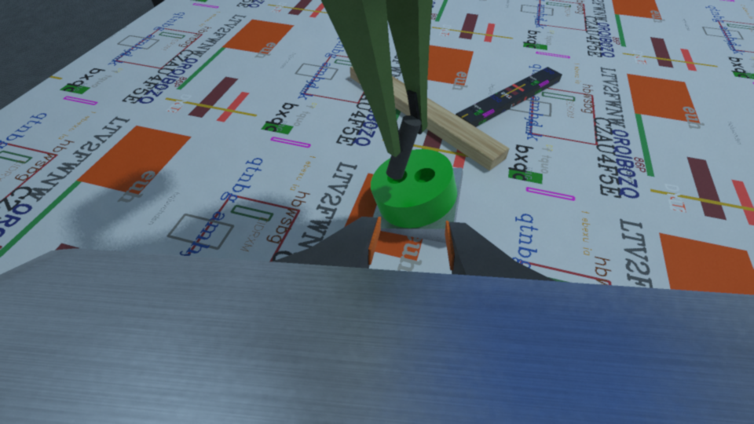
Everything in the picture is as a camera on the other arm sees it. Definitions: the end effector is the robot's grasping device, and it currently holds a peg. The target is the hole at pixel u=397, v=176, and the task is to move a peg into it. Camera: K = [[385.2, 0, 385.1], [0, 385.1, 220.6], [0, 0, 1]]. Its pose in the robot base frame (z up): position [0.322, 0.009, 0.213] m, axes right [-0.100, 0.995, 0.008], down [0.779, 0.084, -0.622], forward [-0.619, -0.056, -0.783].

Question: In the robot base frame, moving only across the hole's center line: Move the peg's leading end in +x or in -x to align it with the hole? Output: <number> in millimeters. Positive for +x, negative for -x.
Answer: -14.9

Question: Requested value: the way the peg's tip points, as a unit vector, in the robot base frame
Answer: [0.16, -0.22, -0.96]

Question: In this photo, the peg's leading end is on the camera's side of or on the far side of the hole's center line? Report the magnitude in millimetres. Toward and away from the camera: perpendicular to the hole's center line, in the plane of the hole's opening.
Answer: camera's side, 15.3 mm

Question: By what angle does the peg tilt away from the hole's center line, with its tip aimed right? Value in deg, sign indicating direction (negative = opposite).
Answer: -30

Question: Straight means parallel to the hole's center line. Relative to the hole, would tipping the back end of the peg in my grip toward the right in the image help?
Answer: No

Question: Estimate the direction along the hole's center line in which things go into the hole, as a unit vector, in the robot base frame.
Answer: [0.04, 0.28, -0.96]

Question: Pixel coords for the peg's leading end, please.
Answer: (394,174)

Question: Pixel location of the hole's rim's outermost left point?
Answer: (387,179)

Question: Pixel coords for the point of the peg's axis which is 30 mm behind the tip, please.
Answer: (407,133)

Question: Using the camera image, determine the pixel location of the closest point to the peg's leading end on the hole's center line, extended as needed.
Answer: (391,159)

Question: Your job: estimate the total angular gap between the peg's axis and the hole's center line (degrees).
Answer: 30 degrees
